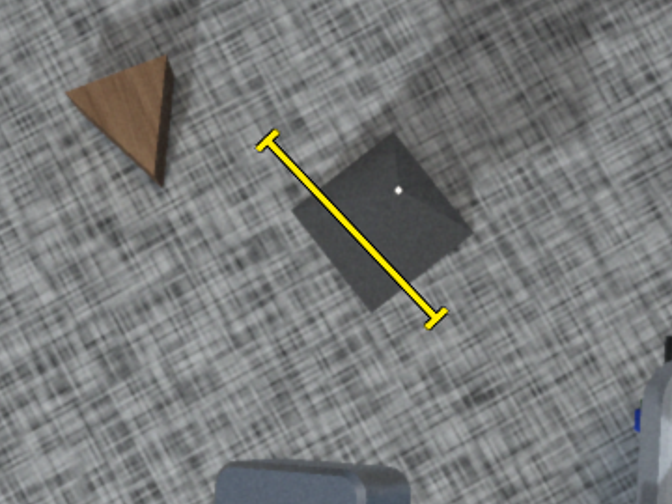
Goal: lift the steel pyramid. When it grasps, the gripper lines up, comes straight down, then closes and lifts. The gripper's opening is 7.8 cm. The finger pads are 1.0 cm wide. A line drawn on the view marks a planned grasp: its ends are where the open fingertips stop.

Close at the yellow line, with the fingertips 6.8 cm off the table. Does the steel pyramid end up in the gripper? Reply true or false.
false
